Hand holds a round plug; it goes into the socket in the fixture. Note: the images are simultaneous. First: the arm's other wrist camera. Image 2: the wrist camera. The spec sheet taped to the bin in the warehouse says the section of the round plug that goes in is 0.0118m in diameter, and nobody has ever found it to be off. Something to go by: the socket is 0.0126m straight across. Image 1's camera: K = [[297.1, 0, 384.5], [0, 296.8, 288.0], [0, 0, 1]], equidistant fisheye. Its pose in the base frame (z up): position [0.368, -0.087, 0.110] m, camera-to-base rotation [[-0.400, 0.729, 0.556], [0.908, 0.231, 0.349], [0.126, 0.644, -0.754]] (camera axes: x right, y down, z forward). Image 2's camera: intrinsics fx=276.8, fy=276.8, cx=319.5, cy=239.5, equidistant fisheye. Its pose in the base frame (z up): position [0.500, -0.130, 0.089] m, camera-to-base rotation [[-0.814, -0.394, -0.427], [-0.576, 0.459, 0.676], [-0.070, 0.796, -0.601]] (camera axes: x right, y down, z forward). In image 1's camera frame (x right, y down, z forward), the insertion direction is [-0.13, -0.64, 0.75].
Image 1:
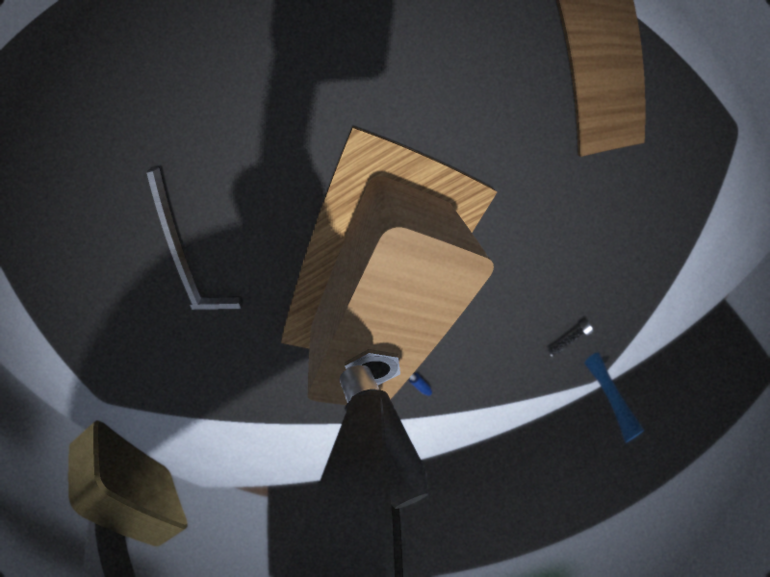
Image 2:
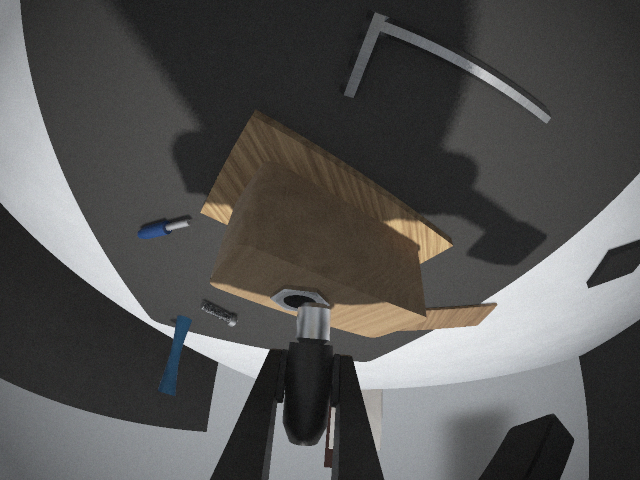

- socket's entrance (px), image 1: (373, 370)
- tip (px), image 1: (353, 372)
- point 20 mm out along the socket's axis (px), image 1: (379, 418)
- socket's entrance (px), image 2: (299, 302)
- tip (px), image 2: (315, 304)
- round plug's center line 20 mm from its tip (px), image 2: (310, 361)
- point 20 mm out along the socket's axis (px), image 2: (294, 353)
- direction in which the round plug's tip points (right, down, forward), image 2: [0.08, -0.92, 0.38]
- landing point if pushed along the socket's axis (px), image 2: (315, 296)
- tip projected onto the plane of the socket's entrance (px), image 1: (353, 365)

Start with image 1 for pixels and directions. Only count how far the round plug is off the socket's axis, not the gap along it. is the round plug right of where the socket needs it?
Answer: no

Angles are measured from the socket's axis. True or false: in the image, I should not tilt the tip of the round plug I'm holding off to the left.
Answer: True

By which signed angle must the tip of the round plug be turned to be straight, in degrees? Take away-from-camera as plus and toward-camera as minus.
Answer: -2°

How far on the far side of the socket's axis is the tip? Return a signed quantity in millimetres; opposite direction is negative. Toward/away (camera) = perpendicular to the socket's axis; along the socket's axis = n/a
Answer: -4.8

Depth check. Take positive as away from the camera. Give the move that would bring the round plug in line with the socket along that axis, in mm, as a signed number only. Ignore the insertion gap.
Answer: +4.8

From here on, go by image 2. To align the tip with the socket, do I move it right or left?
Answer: left

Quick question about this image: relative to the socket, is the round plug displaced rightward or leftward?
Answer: It's displaced rightward.
